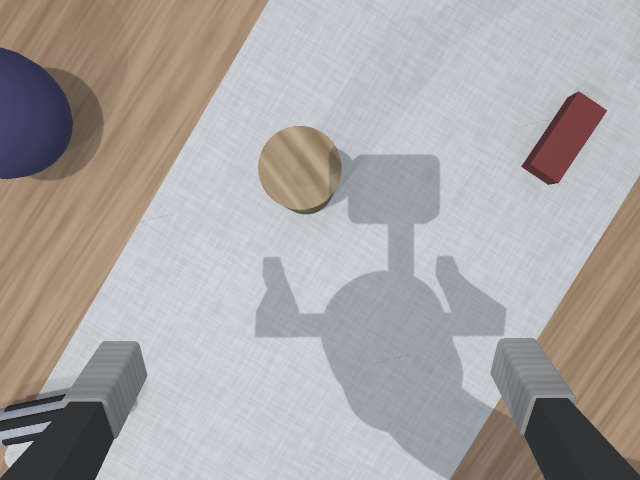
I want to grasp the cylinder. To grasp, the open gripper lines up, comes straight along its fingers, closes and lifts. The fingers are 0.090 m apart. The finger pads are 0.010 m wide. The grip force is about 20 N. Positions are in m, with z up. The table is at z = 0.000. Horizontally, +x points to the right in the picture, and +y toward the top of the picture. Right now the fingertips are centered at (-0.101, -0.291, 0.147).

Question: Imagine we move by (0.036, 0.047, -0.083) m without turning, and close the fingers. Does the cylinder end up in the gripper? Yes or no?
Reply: No

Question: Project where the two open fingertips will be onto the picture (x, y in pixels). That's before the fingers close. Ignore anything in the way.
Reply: (299, 196) and (497, 194)

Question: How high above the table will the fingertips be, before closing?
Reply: 0.064 m

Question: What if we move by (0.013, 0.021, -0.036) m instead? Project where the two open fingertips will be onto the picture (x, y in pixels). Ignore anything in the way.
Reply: (224, 265) and (486, 263)

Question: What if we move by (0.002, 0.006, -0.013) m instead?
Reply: (168, 323) and (479, 320)

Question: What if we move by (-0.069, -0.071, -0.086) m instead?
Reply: (76, 447) and (267, 446)

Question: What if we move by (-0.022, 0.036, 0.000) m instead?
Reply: (53, 219) and (407, 217)

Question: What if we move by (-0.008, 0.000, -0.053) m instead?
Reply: (181, 314) and (414, 312)

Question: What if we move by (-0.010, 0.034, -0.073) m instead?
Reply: (191, 225) and (401, 224)

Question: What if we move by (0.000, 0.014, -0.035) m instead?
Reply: (186, 284) and (450, 282)
